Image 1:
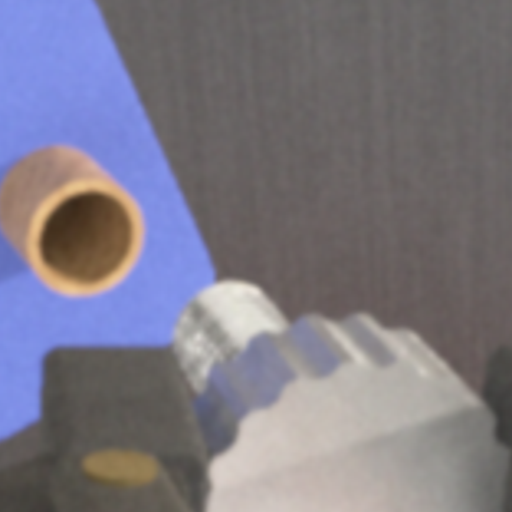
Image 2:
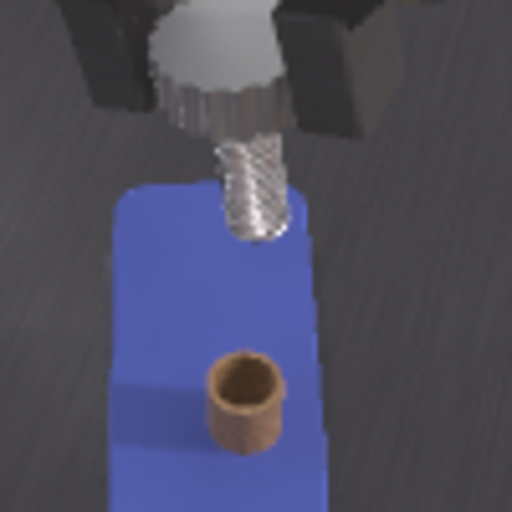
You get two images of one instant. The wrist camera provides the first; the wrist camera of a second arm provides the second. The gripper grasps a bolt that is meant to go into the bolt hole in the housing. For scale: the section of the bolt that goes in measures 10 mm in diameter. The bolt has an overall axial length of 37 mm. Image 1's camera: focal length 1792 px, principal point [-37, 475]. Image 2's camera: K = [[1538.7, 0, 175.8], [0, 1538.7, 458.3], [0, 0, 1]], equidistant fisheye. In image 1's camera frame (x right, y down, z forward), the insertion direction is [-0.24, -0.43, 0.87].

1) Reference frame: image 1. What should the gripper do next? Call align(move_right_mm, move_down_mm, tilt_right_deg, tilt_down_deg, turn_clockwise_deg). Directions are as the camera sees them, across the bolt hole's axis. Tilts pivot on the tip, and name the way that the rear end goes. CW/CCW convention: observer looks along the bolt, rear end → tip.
align(-0.6, 4.2, 7, 1, 0)
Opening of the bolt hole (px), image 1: [86, 238]
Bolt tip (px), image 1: [223, 331]
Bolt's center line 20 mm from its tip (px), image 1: [286, 418]
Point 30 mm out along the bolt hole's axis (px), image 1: [180, 338]
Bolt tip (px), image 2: [258, 221]
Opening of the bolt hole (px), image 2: [245, 381]
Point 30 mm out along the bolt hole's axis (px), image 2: [243, 275]
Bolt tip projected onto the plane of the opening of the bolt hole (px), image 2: [258, 365]
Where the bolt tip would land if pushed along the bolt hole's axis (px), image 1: [92, 201]
